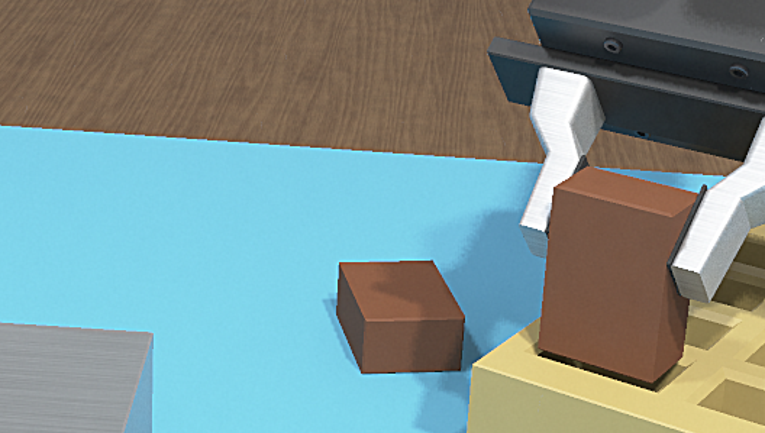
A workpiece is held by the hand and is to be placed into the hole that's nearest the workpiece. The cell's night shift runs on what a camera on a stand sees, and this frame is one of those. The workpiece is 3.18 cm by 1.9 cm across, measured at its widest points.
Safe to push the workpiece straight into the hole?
Yes. It's lined up and straight, so push it straight in.
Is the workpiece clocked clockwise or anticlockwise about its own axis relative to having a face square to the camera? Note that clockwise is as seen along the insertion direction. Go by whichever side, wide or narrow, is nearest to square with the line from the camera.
Clockwise
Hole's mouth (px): (610, 355)
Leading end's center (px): (609, 354)
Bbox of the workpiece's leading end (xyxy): [541, 327, 678, 383]
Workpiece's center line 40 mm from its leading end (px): (625, 211)
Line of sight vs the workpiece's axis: 65.0 deg
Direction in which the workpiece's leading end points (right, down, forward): [-0.03, 0.94, 0.35]
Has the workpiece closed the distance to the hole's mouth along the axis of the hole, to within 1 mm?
Yes
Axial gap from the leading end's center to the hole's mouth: 0.2 mm
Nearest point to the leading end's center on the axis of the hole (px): (610, 354)
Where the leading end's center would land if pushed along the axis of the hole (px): (609, 355)
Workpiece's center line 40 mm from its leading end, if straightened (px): (625, 211)
